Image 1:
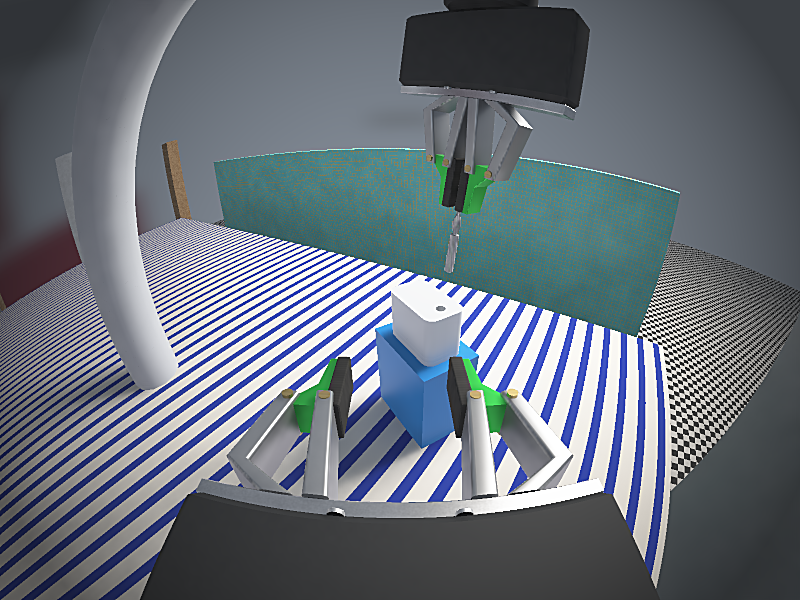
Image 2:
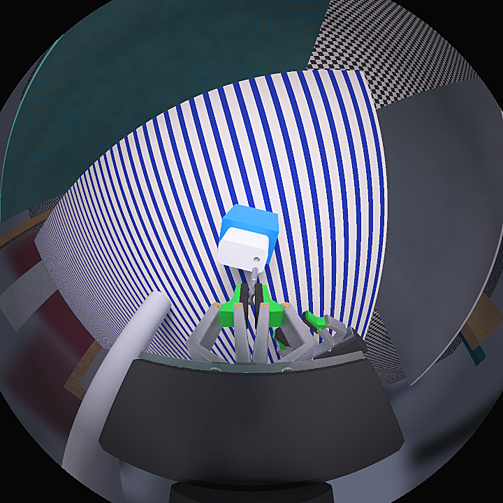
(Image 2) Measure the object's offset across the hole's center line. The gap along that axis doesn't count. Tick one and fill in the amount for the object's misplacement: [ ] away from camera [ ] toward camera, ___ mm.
Toward camera, 5.6 mm
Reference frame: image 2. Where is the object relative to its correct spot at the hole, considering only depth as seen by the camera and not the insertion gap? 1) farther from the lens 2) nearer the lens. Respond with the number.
2
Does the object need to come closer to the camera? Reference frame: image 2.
No.
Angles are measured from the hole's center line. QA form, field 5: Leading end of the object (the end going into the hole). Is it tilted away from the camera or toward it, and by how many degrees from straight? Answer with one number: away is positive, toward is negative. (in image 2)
9°
